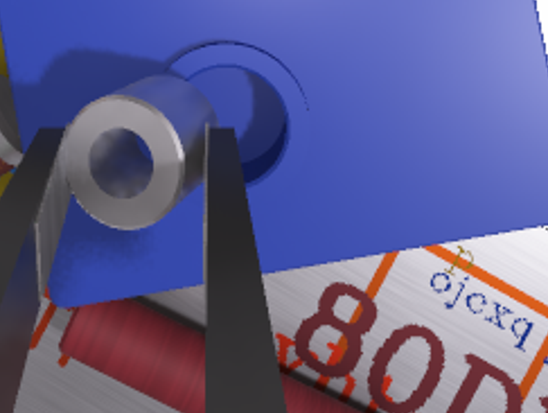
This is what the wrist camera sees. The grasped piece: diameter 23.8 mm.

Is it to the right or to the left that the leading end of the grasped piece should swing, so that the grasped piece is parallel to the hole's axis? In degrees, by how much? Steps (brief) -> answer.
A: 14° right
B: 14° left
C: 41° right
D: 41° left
Leading end at x=164, y=134
20 mm back along its center line: x=123, y=161
If it were straight, that would be at x=150, y=162
The difference has a component of 27.5 px to the left
At about 5.54 px/mm, that's 27.5 / 5.54 = 5.0 mm
Its rear end leans asin(5.0 / 20) = 14° that way, so its leading end points to the right
Final answer: B
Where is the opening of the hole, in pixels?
x=226, y=127
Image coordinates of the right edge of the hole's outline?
x=286, y=128
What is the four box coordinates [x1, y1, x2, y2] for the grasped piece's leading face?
[110, 75, 220, 194]
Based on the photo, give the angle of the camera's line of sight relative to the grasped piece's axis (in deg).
25°
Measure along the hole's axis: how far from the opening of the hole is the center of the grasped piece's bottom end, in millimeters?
Hard to tell from nearly end-on: probably 1 to 21 mm. A look from the side would settle it.
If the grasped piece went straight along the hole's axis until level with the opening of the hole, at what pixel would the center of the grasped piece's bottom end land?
x=168, y=125
